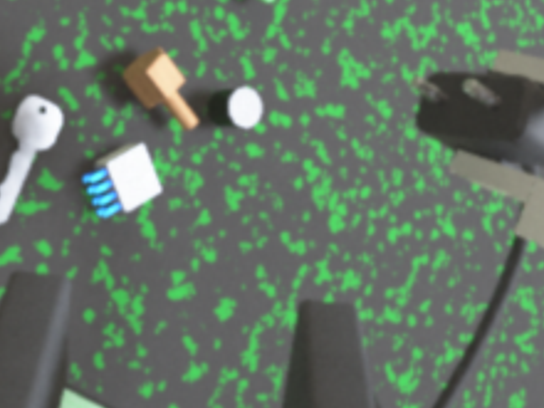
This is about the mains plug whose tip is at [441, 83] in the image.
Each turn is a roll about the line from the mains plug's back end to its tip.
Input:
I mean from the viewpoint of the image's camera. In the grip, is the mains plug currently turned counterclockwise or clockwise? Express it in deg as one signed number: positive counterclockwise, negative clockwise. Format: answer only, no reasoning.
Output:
11.7
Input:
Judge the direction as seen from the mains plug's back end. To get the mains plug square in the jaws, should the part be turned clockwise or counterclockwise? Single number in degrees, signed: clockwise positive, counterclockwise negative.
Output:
-11.7
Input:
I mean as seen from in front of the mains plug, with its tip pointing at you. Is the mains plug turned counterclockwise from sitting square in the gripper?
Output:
Yes
